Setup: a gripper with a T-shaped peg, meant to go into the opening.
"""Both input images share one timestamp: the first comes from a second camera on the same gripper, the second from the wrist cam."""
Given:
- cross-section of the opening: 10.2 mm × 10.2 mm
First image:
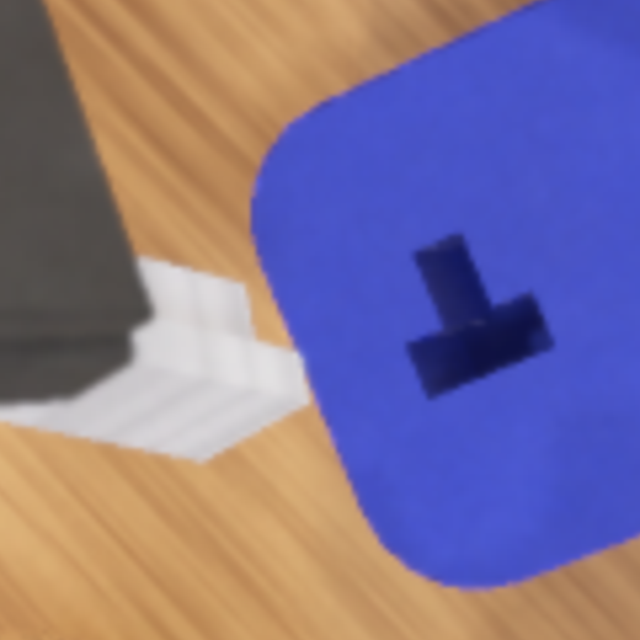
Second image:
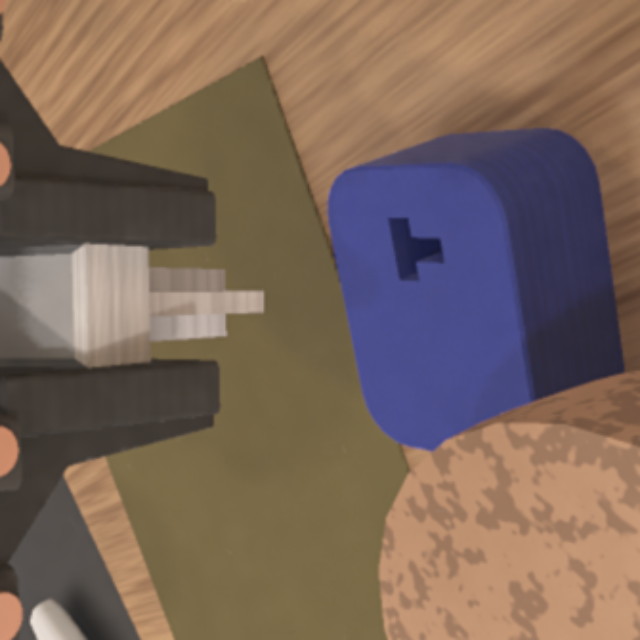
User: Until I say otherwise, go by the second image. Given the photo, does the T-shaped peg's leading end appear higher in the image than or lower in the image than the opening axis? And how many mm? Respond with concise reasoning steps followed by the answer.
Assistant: Tip at (234, 302), opening at (417, 249)
Gap along the axis ≈ 36.3 mm
Pushed straight in, it lands at (414, 228)
Its miss has a component of 20.9 px toward the top of the picture
Scale that way ≈ 6.54 px/mm
Offset = 20.9 / 6.54 = 3.2 mm
Answer: 3.2 mm higher

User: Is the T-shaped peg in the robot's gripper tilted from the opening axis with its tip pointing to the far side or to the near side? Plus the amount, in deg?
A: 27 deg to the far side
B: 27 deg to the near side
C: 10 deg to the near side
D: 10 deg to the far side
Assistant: A

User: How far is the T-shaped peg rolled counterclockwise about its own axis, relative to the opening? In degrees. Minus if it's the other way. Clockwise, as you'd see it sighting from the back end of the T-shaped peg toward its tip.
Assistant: 1

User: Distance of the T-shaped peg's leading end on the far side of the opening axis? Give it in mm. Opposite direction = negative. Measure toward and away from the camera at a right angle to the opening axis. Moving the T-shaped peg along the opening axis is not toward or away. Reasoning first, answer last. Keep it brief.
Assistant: The second image: tip at (234, 302), opening at (417, 249)
The first image: tip at (241, 362), opening at (463, 307)
Let g be the gap along the axis, d the offset away from the second image's camera, and s the offset downward in the second image
s ≈ -3.2 mm
In the second image it looks 25.2 mm out along the axis: 0.72 g + 0.69 d + 0.01 s = 25.2
In the first image it looks 0.4 mm across the axis (down is positive): 0.88 d - 0.47 s = 0.4
Solving: g = 36.2 mm, d = -1.3 mm
Answer: -1.3

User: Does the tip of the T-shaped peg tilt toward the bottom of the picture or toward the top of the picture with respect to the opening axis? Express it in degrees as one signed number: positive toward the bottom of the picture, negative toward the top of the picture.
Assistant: 10

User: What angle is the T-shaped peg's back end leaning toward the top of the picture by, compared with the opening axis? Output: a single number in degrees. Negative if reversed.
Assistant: 10
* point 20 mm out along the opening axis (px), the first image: (378, 326)
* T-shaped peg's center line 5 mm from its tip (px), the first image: (179, 347)
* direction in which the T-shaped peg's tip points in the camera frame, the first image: [0.72, 0.18, 0.67]
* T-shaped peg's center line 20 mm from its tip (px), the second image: (151, 304)
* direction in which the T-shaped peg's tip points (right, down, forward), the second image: [0.47, -0.03, 0.88]
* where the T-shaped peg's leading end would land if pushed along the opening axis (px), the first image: (420, 323)

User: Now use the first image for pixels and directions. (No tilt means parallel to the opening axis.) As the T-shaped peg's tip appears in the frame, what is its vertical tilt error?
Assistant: Tip tilted down

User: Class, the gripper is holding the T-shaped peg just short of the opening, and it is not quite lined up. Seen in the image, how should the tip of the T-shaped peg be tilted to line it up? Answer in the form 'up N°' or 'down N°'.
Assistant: up 19°
